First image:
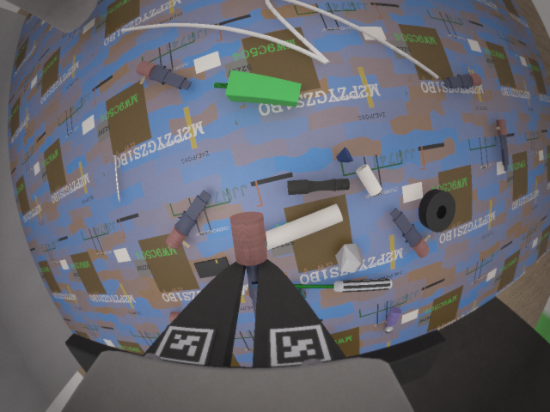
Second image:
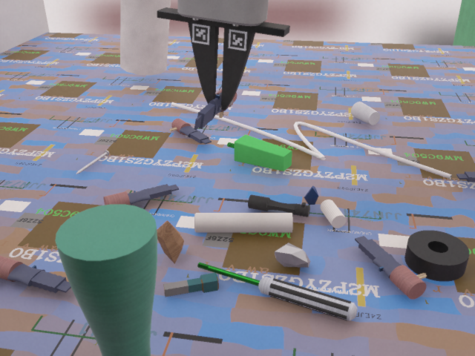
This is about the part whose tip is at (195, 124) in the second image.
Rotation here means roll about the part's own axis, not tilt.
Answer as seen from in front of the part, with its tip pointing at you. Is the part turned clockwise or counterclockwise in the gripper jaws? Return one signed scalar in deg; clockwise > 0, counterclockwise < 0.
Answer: 7.6
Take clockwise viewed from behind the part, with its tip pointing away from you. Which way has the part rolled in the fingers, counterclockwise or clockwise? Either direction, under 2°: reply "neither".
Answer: counterclockwise
